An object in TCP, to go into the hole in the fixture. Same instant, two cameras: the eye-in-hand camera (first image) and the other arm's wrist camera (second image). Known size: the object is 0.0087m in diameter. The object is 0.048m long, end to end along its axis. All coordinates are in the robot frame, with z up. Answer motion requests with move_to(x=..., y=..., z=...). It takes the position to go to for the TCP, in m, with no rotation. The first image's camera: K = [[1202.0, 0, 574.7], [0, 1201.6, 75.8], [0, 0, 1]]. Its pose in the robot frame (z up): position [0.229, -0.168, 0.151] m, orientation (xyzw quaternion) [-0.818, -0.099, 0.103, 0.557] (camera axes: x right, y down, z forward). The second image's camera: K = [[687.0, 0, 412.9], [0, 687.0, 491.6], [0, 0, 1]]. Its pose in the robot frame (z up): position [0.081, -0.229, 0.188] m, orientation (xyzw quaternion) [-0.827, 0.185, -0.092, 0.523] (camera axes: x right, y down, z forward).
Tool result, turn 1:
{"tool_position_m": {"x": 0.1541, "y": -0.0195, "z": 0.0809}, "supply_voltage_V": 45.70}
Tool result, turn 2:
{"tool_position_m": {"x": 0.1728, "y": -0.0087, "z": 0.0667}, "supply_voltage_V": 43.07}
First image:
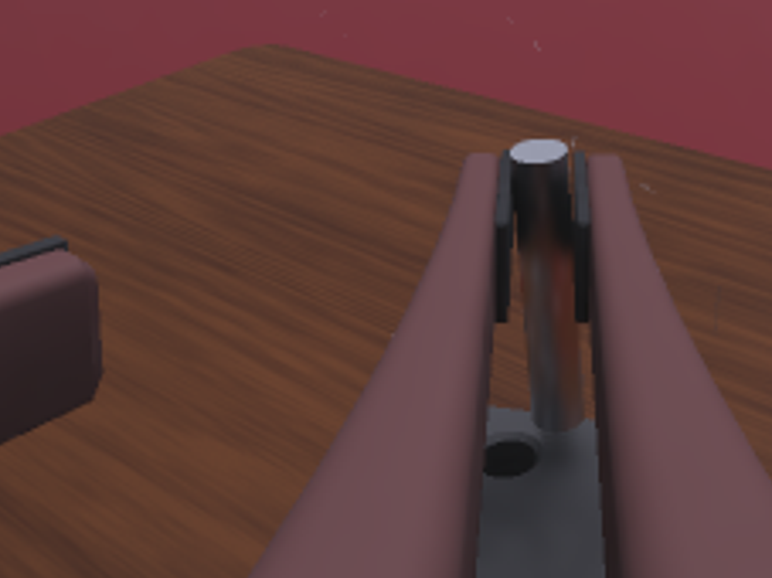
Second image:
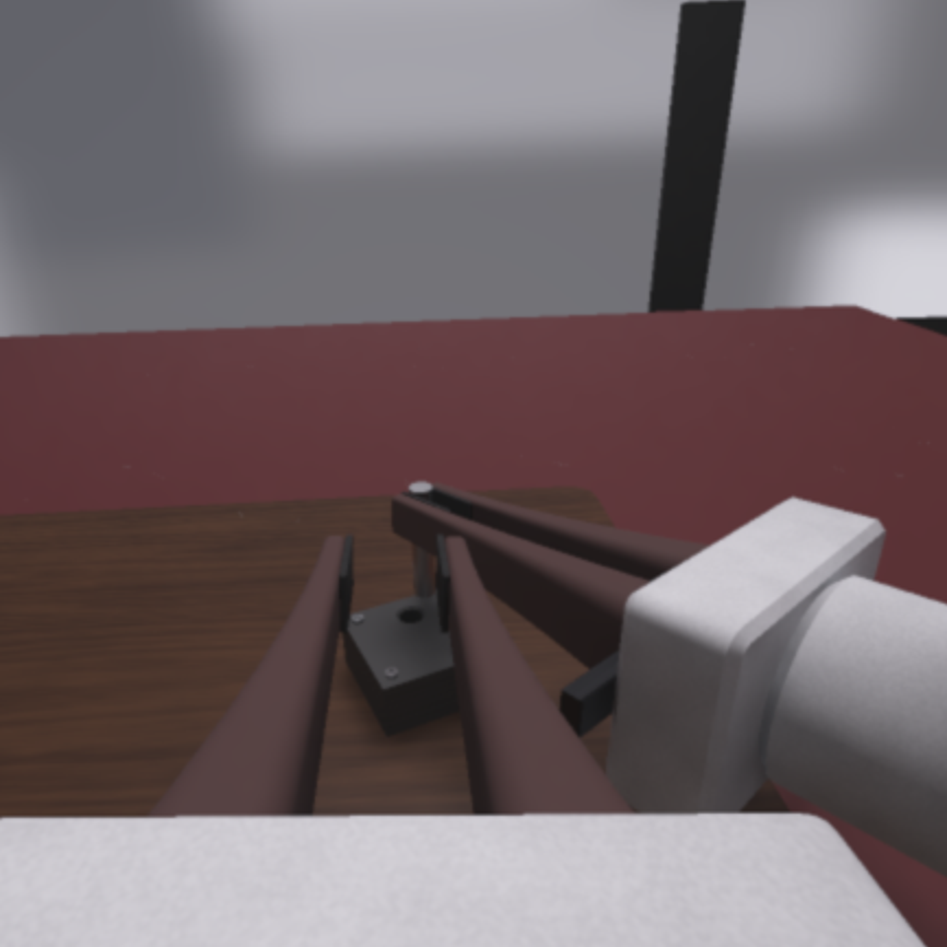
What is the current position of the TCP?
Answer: {"x": 0.1728, "y": -0.0087, "z": 0.0667}

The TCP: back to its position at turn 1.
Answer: move_to(x=0.1541, y=-0.0195, z=0.0809)

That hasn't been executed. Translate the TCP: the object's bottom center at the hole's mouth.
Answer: move_to(x=0.1646, y=-0.0124, z=0.0606)

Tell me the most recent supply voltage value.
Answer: 43.07 V
